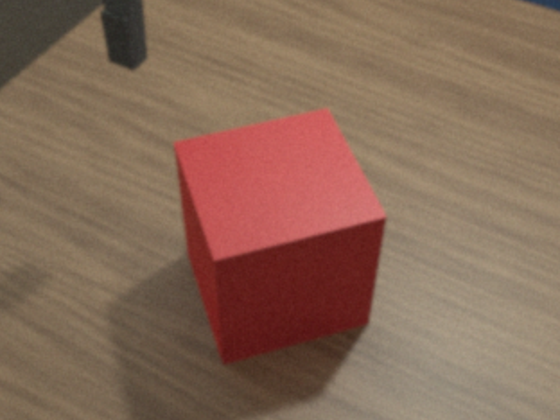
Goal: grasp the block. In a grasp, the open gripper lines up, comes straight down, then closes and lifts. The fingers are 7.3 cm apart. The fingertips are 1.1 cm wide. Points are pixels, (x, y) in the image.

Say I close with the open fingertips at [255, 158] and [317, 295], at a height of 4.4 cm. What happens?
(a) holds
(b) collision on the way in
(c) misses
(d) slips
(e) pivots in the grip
a
